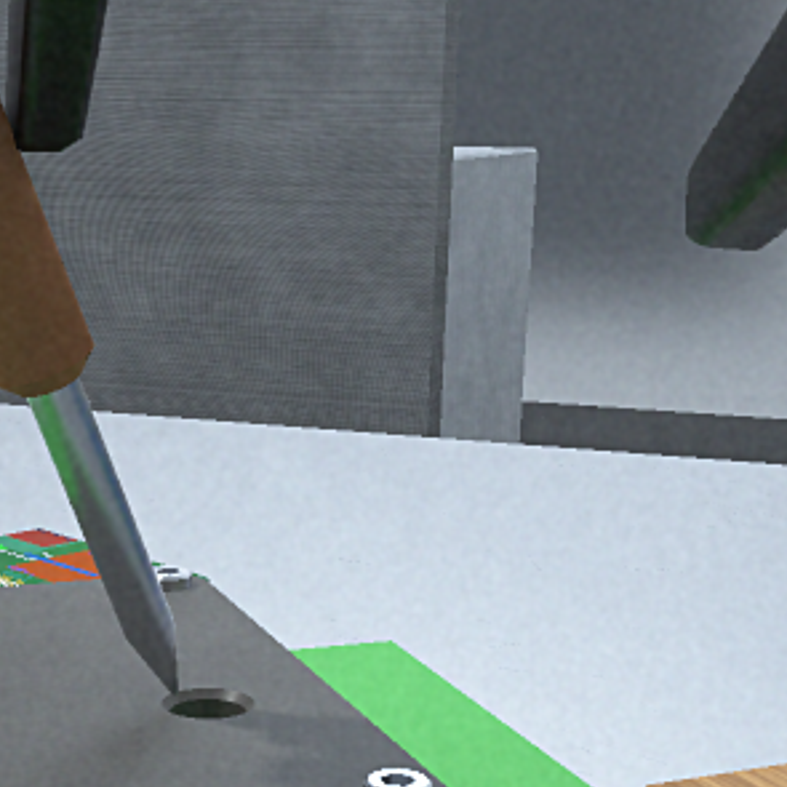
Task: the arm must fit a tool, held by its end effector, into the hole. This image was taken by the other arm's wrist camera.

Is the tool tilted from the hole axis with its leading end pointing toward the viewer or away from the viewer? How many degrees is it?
10 degrees away
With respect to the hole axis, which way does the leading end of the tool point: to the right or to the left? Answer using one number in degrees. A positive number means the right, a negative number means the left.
19
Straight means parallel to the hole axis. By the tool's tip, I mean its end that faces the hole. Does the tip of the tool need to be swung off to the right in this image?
No.
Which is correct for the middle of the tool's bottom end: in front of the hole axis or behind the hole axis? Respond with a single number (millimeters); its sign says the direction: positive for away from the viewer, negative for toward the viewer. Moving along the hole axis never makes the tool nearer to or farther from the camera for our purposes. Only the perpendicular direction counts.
-0.9
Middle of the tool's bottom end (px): (175, 692)
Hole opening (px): (208, 703)
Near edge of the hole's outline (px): (208, 715)
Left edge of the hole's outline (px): (169, 703)
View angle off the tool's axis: 63 degrees
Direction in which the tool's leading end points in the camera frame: [0.32, 0.82, 0.48]
